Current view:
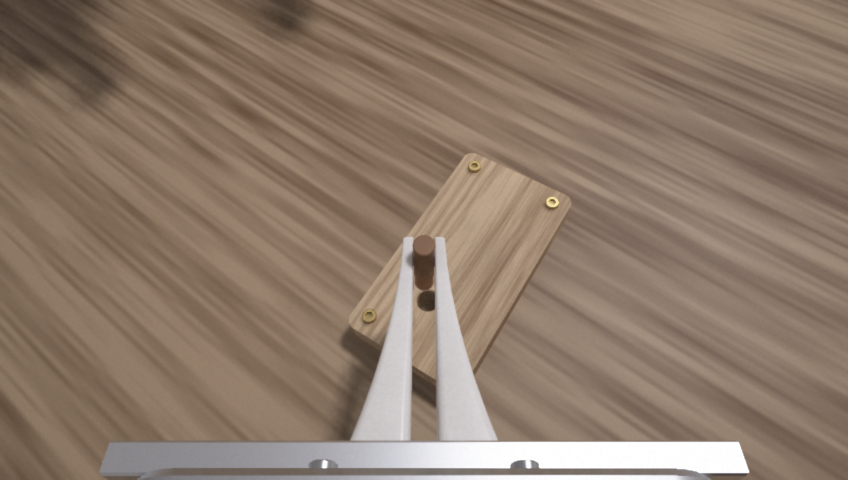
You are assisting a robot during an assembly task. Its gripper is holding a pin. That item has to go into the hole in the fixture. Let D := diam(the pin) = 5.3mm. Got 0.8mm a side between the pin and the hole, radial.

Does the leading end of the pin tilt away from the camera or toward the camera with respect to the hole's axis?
away
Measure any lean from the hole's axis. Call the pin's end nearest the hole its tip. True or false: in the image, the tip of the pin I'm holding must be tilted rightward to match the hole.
True
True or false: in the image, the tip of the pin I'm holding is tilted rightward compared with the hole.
False
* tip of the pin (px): [424, 281]
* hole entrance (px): [427, 300]
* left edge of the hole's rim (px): [416, 302]
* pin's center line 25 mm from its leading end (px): [424, 249]
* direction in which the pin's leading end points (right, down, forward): [0.00, 0.39, 0.92]
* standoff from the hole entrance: 15.0 mm
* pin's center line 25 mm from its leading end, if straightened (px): [416, 240]
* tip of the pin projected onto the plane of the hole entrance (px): [427, 300]
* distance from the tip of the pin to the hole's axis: 0.1 mm
